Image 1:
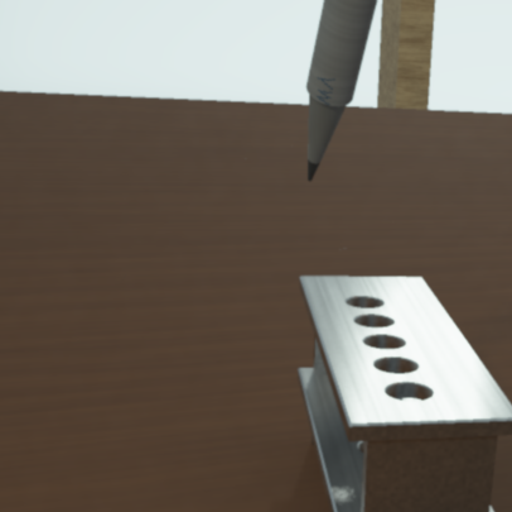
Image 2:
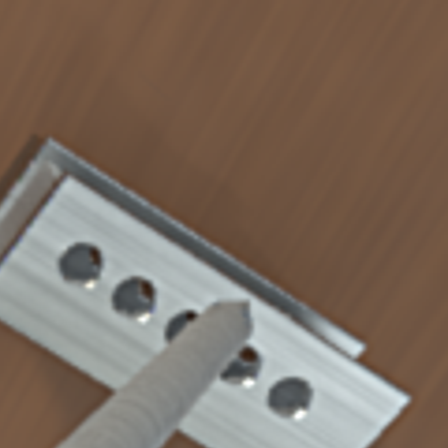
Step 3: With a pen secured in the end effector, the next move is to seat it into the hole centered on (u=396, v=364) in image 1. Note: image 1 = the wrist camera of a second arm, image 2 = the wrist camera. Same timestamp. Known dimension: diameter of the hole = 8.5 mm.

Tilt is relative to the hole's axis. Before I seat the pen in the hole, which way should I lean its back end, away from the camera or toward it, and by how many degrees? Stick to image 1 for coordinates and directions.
Away from the camera, by 26 degrees.

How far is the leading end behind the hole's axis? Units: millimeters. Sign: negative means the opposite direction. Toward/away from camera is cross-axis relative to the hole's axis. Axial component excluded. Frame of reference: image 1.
-2.1

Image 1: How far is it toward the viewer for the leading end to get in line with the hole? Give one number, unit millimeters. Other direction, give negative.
-2.1

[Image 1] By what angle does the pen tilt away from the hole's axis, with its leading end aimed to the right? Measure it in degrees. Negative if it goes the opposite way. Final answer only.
-10

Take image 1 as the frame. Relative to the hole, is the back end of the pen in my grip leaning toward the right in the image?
Yes

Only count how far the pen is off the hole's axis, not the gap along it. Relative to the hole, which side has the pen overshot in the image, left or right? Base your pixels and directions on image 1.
Left

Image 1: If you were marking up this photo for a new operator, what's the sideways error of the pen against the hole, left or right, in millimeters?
Left, 16.9 mm
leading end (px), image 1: [309, 179]
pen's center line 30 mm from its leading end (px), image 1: [345, 24]
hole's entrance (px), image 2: [135, 298]
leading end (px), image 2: [248, 301]
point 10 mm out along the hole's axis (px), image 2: [146, 320]
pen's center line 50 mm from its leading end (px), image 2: [177, 377]
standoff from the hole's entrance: 34.6 mm
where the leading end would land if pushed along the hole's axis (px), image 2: [195, 229]
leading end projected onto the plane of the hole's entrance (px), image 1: [305, 365]

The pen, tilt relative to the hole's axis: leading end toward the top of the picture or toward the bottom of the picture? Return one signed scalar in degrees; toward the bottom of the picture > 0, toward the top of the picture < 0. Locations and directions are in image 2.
9

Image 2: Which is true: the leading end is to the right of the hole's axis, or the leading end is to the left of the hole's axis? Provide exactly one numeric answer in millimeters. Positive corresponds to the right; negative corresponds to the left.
9.7

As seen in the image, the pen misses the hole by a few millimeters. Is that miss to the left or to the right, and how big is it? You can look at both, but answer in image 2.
To the right, 9.7 mm
